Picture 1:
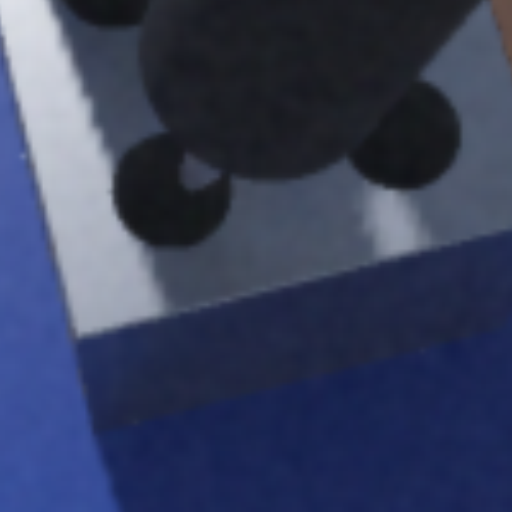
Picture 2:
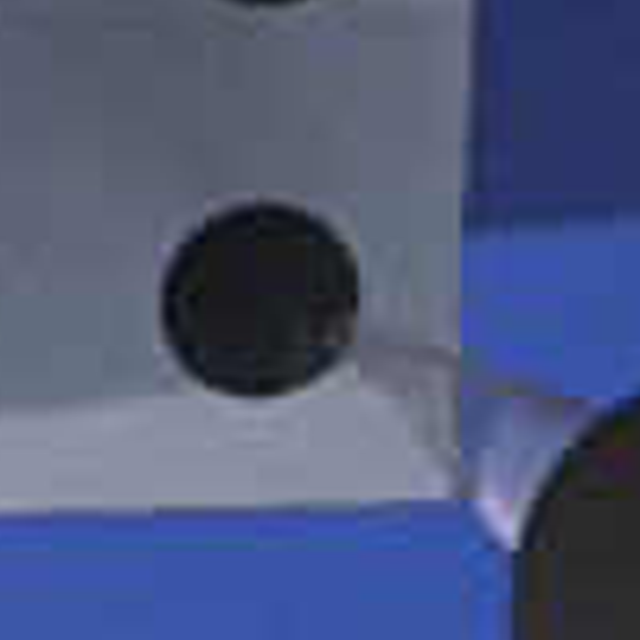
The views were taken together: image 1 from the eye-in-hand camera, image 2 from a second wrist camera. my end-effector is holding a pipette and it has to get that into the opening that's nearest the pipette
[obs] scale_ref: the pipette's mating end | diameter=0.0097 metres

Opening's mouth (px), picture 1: (171, 190)
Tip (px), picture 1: (193, 179)
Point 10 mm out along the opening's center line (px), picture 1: (171, 157)
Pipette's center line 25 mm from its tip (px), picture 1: (231, 114)
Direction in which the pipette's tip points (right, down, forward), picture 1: [-0.12, 0.27, 0.95]
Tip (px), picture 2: (344, 334)
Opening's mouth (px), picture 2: (260, 301)
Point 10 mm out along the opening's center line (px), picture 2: (301, 364)
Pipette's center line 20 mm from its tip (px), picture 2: (494, 435)
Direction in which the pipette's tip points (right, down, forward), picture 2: [-0.19, -0.10, 0.98]
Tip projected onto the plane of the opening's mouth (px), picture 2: (302, 275)
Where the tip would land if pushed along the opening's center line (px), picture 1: (193, 209)

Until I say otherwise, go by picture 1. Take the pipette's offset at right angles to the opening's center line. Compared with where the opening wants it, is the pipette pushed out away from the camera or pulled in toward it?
Pulled in

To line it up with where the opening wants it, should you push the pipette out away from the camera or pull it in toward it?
Push out

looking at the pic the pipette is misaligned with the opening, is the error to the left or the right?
to the right

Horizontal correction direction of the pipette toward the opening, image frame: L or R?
L

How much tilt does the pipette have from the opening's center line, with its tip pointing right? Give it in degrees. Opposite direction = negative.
-6.4

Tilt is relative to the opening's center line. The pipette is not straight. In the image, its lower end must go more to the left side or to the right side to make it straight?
right

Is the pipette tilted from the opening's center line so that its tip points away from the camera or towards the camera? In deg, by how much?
4.8 degrees away

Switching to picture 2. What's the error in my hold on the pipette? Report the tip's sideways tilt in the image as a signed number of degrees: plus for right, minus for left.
-6.2°

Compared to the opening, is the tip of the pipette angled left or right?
Left.
